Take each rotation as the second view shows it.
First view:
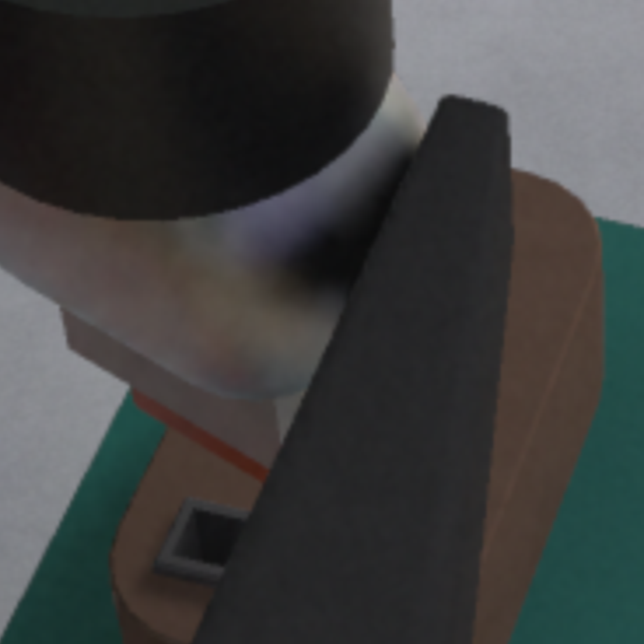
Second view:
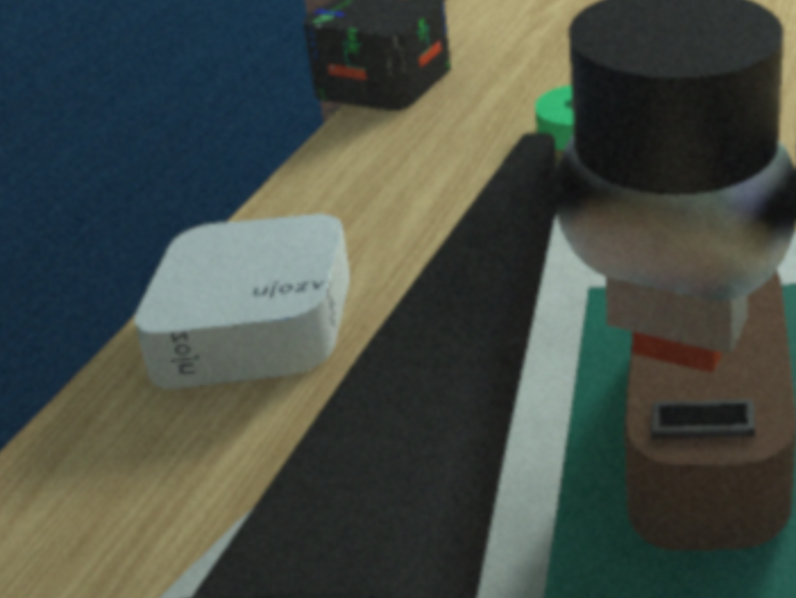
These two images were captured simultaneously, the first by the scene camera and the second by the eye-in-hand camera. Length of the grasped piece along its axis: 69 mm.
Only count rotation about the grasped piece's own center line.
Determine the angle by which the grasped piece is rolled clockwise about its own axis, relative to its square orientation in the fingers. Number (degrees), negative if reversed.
20

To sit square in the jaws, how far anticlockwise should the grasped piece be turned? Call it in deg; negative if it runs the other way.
20
